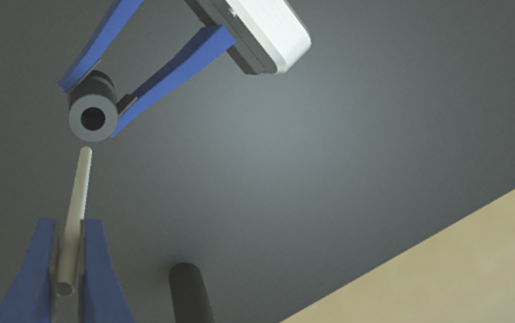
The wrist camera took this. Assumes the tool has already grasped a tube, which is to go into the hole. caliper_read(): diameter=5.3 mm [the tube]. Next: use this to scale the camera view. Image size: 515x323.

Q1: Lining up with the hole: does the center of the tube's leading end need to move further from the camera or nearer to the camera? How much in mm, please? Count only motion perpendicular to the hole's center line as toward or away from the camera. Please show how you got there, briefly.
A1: Leading end at (86, 151), hole at (93, 119)
Gap along the axis ≈ 14.9 mm
Pushed straight in, it lands at (86, 140)
Its miss has a component of 21.1 px further from the camera
Scale that way ≈ 1.92 px/mm
Offset = 21.1 / 1.92 = 11.0 mm
Answer: nearer, 11.0 mm
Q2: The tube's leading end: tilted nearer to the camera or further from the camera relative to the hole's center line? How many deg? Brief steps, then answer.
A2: If it were straight, the tube would be seen about 23° from end-on
It's seen about 22° from end-on
Its rear end leans 23 - 22 = 1° nearer to the camera, so its leading end points further from the camera
Answer: further, 1°
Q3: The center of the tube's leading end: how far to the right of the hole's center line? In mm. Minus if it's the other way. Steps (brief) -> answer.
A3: Leading end at (86, 151), hole at (93, 119)
Gap along the axis ≈ 14.9 mm
Pushed straight in, it lands at (86, 140)
Its miss has a component of 7.4 px to the left
Scale that way ≈ 2.03 px/mm
Offset = 7.4 / 2.03 = 3.6 mm
Answer: -3.6
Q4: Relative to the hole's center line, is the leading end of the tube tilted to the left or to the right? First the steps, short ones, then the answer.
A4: Leading end at (86, 151)
50 mm back along its center line: (77, 203)
If it were straight, that would be at (86, 205)
The difference has a component of 8.4 px to the left
At about 2.81 px/mm, that's 8.4 / 2.81 = 3.0 mm
Its rear end leans asin(3.0 / 50) = 3° that way, so its leading end points to the right
Answer: right
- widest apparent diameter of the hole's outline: 25 px
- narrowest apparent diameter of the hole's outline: 24 px
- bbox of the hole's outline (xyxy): [80, 106, 105, 130]
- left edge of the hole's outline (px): (80, 119)
